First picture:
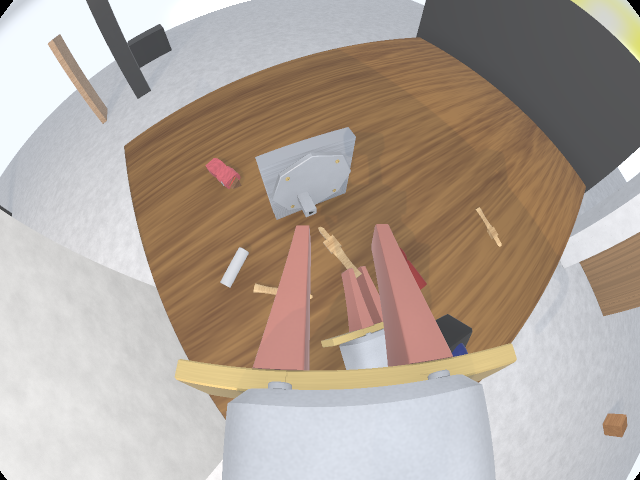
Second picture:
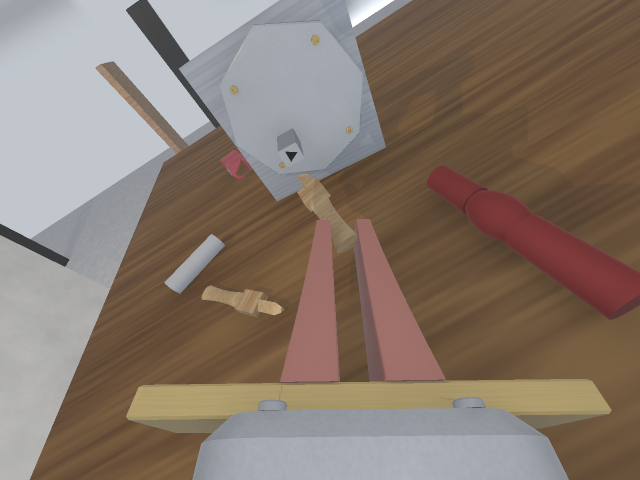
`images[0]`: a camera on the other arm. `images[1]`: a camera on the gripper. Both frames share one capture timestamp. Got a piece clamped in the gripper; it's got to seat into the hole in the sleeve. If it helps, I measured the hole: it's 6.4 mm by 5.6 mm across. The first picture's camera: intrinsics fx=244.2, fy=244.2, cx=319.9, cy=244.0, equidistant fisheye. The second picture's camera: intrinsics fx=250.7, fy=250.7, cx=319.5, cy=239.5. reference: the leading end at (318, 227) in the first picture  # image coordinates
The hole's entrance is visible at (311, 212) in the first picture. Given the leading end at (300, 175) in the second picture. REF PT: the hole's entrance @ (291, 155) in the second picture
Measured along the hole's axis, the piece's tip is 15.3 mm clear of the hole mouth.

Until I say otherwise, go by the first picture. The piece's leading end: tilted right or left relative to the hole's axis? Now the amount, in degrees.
Left, 11.5°
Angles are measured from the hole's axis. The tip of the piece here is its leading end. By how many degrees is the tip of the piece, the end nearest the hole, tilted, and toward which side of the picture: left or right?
11.5° to the left
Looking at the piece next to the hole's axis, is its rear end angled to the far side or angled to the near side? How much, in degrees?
Far side, 2.6°
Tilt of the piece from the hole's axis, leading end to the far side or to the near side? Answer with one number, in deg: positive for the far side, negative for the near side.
-2.6
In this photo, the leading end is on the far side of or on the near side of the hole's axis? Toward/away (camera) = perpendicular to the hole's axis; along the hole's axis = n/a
Far side
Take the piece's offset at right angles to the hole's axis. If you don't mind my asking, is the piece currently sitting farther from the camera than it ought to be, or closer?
farther
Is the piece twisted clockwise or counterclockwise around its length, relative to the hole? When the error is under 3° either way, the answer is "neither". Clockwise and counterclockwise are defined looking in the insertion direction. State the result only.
Counterclockwise
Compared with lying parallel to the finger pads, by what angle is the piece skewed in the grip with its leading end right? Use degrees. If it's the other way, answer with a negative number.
-19.1
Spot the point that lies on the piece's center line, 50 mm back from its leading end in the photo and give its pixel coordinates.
(350, 267)
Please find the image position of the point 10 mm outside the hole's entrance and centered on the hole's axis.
(315, 221)
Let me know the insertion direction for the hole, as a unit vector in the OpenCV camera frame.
[-0.42, -0.85, 0.31]
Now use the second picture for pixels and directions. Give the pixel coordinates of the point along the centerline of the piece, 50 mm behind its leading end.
(336, 227)
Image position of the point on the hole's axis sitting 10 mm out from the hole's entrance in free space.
(292, 163)
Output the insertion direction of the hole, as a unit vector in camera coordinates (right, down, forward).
[-0.15, -0.68, 0.72]
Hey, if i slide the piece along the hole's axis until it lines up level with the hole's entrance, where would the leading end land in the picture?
(298, 162)
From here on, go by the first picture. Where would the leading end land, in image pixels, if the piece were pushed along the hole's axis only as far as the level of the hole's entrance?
(312, 215)
